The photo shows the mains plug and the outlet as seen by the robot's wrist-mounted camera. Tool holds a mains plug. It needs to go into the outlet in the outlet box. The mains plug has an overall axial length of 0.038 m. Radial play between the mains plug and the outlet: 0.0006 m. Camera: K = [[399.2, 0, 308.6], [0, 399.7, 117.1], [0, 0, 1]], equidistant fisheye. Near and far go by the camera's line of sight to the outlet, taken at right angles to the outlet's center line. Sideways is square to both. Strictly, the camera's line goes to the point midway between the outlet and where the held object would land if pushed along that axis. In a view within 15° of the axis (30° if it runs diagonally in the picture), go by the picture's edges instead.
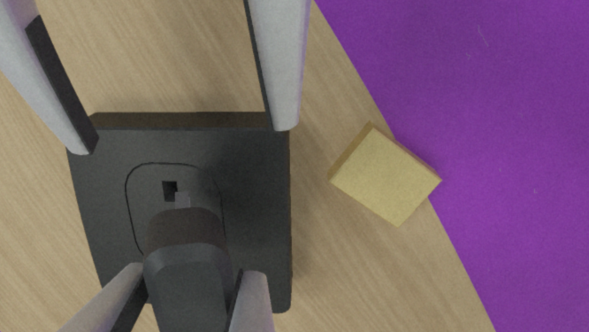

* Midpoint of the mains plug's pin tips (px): (187, 231)
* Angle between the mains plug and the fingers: 17.6°

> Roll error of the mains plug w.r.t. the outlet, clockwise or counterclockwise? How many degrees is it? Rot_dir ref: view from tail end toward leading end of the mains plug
0.0°
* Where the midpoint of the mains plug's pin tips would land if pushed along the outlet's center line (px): (195, 217)
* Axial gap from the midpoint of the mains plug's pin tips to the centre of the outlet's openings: 9 mm
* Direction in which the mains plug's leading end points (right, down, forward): [-0.30, -0.26, 0.92]
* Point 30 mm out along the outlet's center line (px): (143, 275)

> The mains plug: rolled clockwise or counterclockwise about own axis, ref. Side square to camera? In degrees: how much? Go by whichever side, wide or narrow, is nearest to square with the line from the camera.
Counterclockwise, 4.3°

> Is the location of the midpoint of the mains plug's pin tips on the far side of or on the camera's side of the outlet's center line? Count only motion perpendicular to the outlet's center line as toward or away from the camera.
Camera's side

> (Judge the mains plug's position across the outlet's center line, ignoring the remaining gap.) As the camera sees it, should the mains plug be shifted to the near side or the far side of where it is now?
the far side
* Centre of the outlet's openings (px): (175, 221)

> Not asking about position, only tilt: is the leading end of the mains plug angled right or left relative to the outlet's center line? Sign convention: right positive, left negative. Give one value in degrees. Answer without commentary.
-15.0

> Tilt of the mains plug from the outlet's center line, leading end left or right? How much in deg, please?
Left, 15.0°
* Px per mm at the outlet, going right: 3.0
